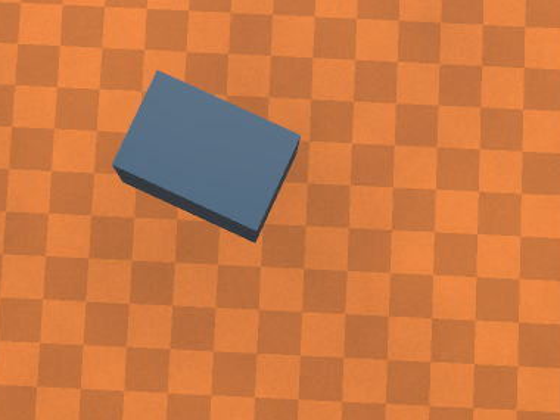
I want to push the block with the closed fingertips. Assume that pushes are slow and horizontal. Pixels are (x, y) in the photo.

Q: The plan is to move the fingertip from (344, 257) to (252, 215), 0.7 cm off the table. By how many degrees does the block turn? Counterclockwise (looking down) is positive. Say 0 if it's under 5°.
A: -9
